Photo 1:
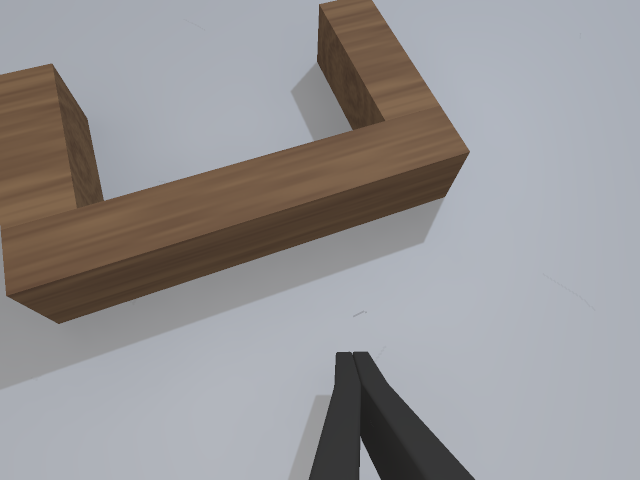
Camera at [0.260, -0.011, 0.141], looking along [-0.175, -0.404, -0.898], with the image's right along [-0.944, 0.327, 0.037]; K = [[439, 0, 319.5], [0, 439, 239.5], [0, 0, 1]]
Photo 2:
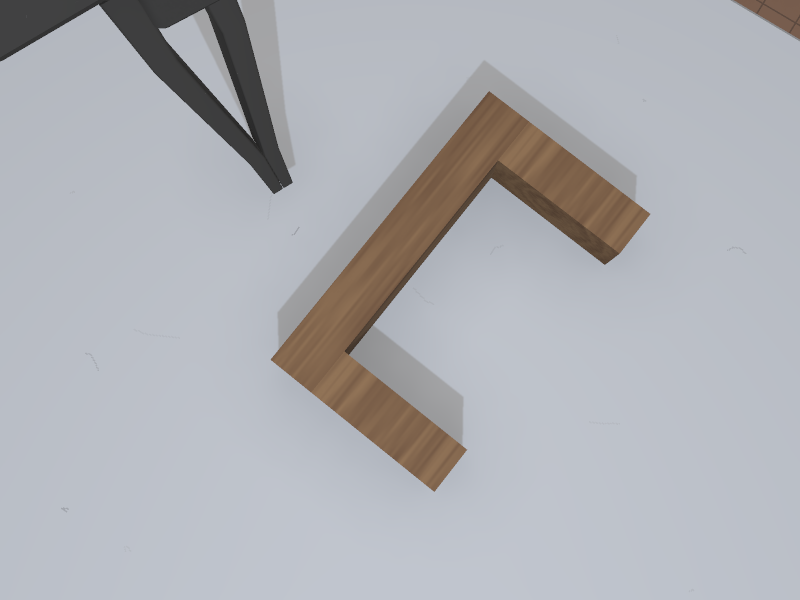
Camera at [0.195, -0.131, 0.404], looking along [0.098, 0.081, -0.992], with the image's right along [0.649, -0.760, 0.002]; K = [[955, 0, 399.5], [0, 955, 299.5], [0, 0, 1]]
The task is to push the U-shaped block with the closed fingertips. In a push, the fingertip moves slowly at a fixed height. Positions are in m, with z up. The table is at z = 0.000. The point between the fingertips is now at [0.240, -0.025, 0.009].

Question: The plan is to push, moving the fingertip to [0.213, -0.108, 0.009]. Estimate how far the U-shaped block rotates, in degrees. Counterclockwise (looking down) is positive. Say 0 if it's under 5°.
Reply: 23

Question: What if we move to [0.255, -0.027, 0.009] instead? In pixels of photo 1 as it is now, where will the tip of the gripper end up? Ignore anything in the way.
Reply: [302, 388]

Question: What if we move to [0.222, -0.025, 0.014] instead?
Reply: [411, 354]

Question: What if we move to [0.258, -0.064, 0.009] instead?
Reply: [254, 275]
